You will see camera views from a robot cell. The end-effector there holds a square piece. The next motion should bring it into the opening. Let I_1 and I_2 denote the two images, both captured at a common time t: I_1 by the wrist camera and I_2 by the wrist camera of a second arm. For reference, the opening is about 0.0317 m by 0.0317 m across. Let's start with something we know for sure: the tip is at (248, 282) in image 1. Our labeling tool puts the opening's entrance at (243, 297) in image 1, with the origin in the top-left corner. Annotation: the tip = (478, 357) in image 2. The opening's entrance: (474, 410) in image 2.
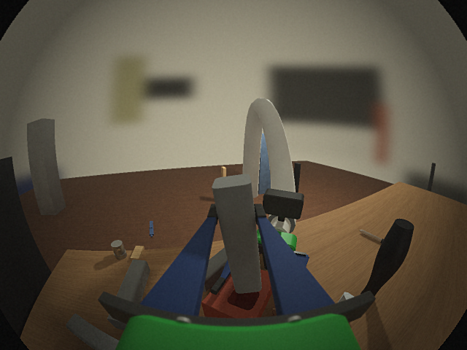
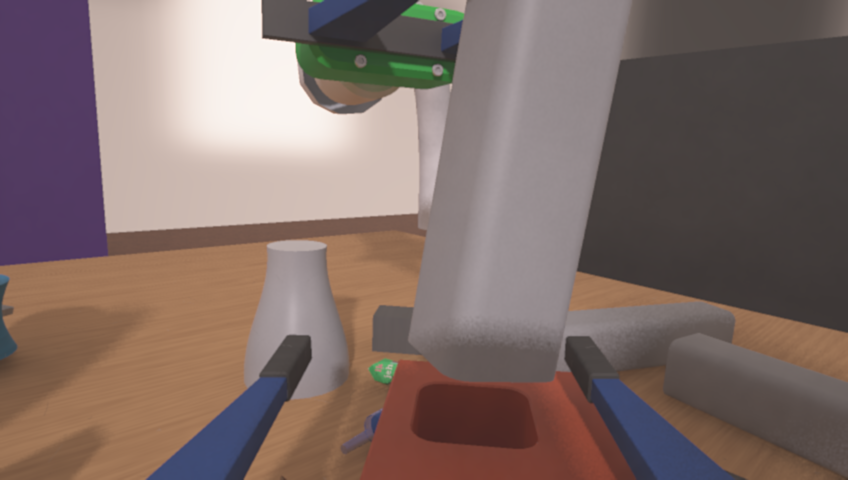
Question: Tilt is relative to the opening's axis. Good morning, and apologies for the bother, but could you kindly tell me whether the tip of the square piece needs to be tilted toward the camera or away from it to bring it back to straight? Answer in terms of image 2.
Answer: Away
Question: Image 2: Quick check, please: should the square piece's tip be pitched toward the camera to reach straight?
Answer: No
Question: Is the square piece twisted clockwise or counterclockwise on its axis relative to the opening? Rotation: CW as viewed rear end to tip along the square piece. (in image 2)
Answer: counterclockwise
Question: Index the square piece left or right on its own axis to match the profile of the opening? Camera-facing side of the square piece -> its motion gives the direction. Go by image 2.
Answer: left
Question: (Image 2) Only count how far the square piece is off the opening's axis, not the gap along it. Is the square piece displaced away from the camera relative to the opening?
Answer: No
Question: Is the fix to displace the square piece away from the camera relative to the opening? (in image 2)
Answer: Yes
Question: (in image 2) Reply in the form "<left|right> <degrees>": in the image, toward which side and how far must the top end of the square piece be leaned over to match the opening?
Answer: left 7
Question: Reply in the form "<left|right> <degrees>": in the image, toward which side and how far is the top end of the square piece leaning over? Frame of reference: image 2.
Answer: right 7
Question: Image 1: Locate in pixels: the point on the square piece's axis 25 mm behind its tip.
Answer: (245, 269)
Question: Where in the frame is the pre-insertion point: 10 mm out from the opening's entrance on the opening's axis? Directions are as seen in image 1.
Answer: (244, 292)
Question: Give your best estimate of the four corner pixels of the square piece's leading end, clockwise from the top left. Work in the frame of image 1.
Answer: (235, 275), (259, 272), (262, 291), (235, 293)
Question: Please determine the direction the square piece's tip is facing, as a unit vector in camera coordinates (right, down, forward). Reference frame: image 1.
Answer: [0.15, 0.96, 0.25]
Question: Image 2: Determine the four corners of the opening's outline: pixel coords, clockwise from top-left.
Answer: (420, 380), (526, 388), (542, 449), (409, 438)
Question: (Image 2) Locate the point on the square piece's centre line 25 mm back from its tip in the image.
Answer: (496, 258)
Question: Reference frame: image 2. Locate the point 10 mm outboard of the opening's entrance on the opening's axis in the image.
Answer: (476, 376)
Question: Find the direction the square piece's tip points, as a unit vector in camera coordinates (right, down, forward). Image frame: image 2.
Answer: [-0.17, 0.98, 0.11]
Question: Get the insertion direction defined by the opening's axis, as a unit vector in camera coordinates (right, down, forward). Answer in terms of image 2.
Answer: [-0.05, 0.98, 0.19]
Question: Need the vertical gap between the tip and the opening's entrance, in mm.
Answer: 19.3
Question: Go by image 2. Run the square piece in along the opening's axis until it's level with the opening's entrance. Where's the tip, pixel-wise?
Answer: (473, 429)
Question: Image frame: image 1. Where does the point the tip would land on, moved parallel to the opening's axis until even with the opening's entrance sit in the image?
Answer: (247, 292)
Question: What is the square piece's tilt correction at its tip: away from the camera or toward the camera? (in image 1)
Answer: The tip needs 2° toward the camera.
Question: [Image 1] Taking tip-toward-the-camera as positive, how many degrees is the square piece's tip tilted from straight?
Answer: -2 degrees
